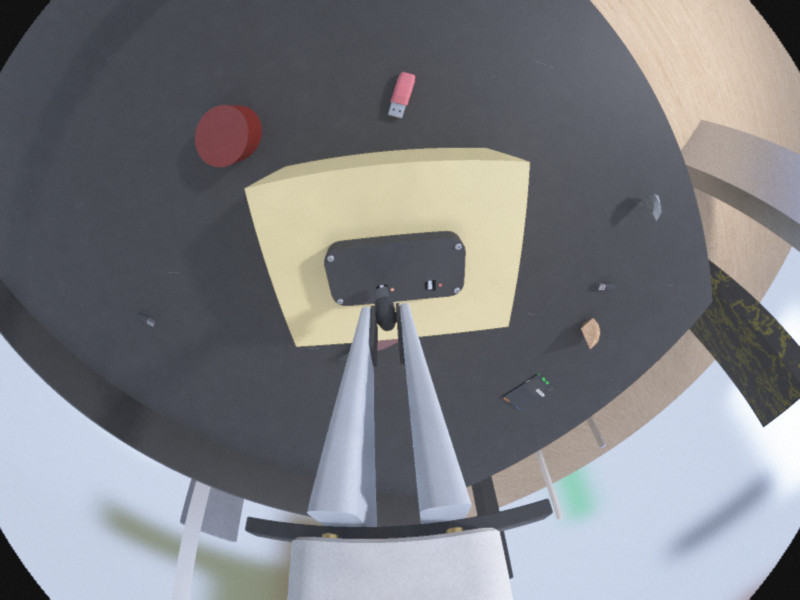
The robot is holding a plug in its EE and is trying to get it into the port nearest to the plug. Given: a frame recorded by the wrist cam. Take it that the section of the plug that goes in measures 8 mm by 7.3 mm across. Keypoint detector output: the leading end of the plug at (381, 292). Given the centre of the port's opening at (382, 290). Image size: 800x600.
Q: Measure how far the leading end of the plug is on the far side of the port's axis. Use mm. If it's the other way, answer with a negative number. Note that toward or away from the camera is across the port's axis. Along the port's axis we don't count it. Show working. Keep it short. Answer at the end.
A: Leading end at (381, 292), port at (382, 290)
Gap along the axis ≈ 7.9 mm
Pushed straight in, it lands at (381, 285)
Its miss has a component of 4.6 px closer to the camera
Scale that way ≈ 1.28 px/mm
Offset = 4.6 / 1.28 = 3.6 mm
=> -3.6
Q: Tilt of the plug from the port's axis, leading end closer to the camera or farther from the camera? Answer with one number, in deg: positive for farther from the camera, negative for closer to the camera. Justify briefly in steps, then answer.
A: If it were straight, the plug would be seen about 33° from end-on
It's seen about 35° from end-on
Its rear end leans 35 - 33 = 2° farther from the camera, so its leading end points closer to the camera
=> -2
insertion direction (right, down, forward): [-0.06, -0.57, 0.82]
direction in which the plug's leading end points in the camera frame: [-0.15, -0.58, 0.80]
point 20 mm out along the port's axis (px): (382, 308)
